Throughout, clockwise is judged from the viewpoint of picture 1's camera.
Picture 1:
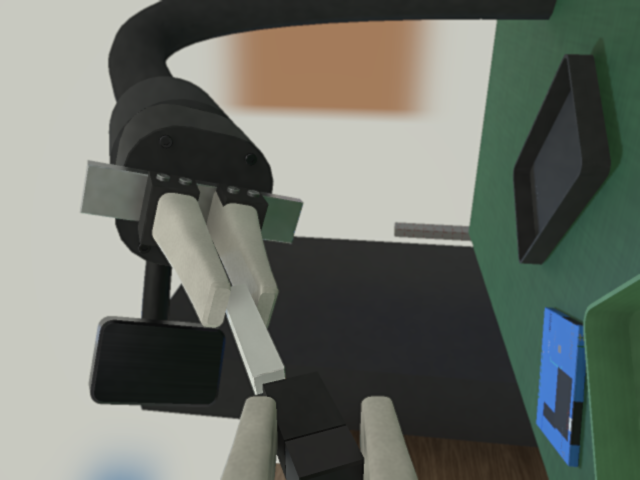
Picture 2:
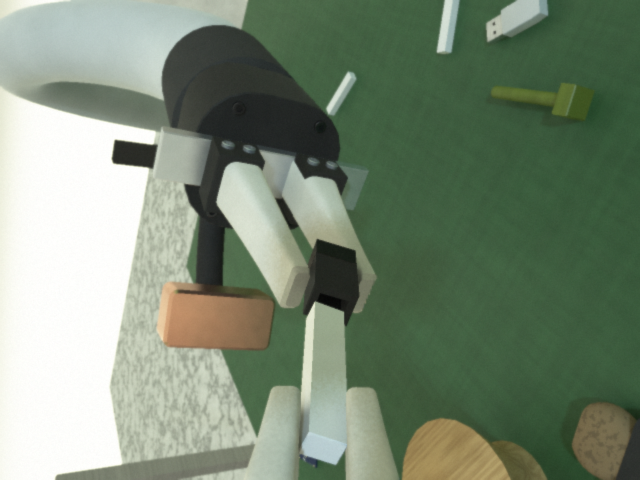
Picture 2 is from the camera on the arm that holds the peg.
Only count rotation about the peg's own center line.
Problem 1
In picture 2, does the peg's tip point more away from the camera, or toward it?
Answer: Away
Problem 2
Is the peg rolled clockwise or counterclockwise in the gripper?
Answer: Counterclockwise
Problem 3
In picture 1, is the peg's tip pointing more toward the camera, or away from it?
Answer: Toward
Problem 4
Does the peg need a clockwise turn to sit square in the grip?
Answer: Yes
